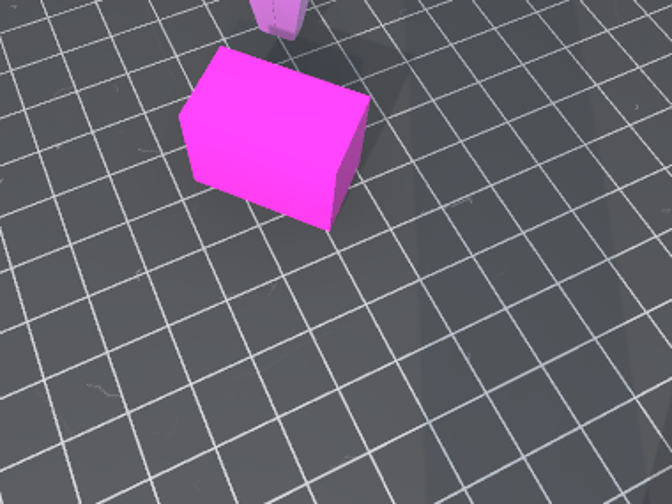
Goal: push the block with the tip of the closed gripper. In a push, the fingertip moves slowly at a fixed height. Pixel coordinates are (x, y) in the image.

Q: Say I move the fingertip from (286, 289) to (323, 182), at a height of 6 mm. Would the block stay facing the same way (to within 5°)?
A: No.
